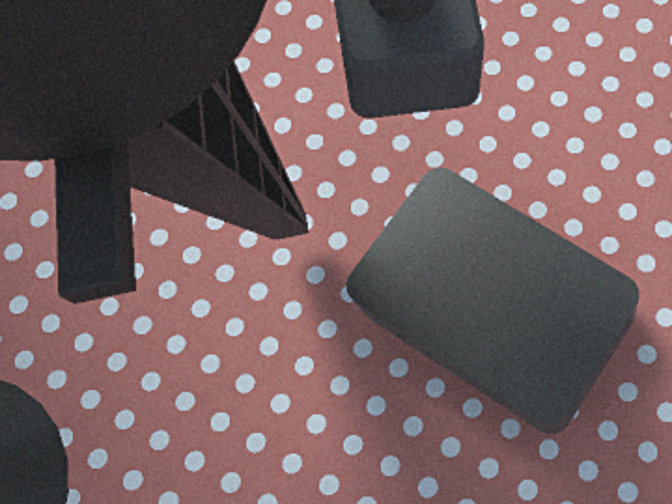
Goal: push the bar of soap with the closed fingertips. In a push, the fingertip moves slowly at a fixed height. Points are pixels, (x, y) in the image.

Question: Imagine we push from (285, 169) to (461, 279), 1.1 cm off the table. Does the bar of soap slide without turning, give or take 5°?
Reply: Yes.
